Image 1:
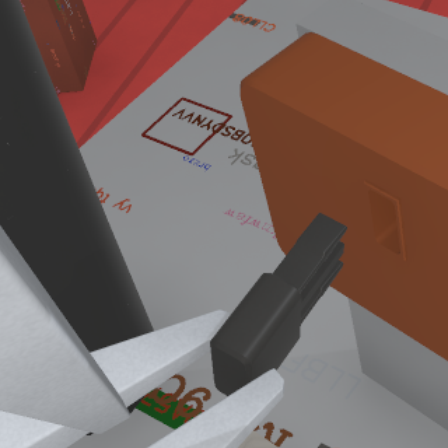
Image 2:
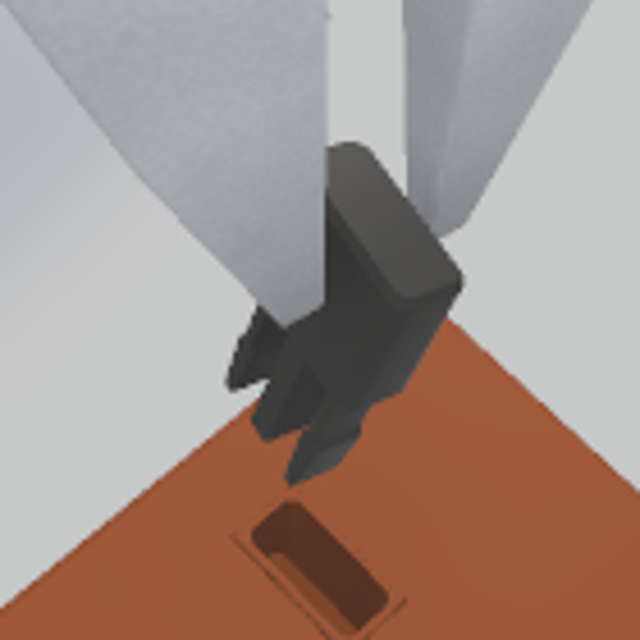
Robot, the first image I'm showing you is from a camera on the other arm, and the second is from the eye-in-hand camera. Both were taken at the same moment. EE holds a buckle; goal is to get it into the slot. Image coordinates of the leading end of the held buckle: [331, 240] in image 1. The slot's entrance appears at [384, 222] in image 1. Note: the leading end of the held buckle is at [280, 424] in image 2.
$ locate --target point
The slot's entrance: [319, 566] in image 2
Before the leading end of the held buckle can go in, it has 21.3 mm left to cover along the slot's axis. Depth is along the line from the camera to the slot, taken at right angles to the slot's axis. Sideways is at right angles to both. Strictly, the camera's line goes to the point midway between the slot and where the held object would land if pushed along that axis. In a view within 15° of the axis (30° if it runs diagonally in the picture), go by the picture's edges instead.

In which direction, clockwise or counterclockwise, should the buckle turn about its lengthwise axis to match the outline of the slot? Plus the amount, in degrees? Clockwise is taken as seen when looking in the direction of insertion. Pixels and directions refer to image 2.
counterclockwise, 13 degrees
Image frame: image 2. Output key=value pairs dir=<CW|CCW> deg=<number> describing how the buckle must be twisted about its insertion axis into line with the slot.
dir=CCW deg=13
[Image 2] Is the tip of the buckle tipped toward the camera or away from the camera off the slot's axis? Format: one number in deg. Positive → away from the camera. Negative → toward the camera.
-9
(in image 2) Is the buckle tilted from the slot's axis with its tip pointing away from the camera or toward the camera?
toward
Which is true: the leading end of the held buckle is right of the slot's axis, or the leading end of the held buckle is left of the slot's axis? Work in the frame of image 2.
left
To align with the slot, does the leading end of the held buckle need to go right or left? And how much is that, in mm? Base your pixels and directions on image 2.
right, 10 mm
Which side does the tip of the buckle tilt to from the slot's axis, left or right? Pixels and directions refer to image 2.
left
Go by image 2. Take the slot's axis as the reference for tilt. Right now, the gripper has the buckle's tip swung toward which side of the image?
Left
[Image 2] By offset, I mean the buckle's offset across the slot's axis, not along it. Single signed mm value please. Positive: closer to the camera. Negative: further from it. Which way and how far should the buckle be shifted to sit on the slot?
10
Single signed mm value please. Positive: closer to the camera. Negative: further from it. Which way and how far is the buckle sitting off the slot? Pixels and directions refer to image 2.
-10
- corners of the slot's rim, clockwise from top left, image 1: [367, 187], [394, 202], [401, 256], [375, 241]
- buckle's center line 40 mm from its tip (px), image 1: [240, 362]
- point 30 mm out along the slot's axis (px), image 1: [307, 292]
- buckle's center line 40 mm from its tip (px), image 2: [369, 240]
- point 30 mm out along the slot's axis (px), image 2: [346, 482]
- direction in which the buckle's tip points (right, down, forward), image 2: [-0.30, 0.62, 0.73]
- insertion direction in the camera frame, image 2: [-0.14, 0.54, 0.83]
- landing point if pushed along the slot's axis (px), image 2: [267, 486]
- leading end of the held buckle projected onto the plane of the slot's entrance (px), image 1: [387, 190]
